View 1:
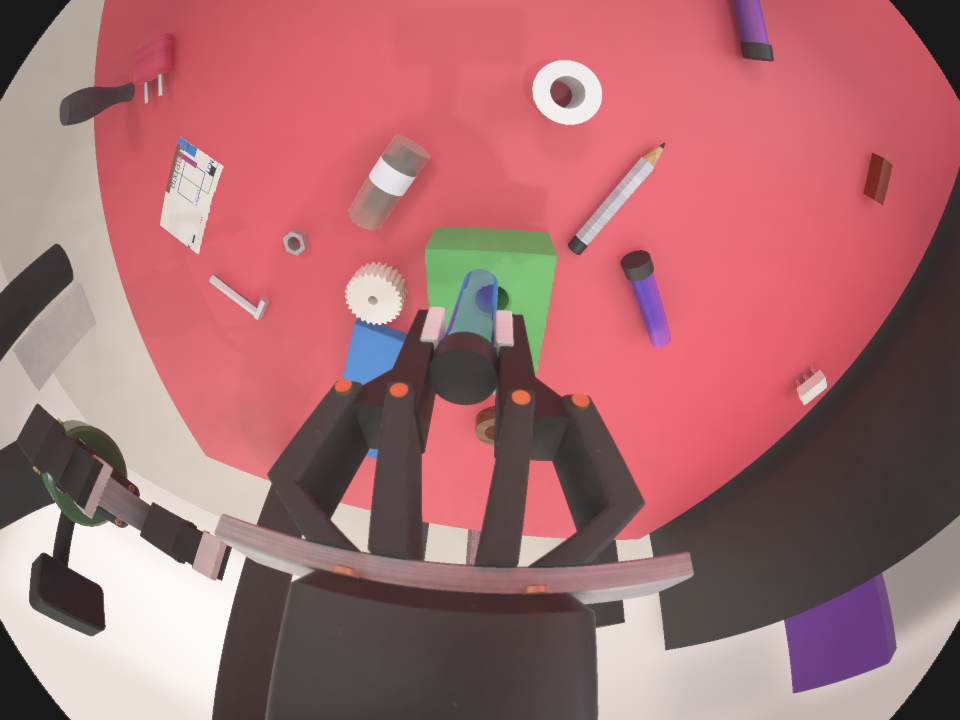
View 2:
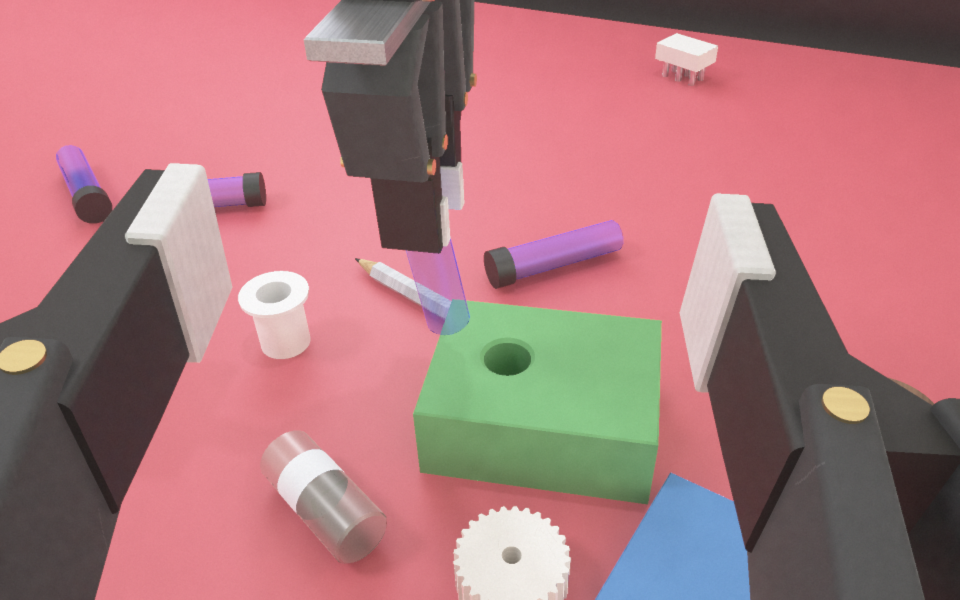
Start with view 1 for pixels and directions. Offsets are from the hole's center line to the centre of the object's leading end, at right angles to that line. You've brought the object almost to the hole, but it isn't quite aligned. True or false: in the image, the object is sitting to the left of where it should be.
True
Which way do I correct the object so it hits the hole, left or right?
right
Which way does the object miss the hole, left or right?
left
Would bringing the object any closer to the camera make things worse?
Yes
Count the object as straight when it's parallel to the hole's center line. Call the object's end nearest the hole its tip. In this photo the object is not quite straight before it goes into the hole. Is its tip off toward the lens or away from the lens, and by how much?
Away from the lens, 8°
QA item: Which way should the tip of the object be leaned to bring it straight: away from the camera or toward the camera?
The tip should be leaned 8° toward the camera.
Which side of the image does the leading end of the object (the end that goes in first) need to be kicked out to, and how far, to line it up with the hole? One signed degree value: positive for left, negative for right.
2°
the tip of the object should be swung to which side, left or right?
left
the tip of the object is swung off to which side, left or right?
right
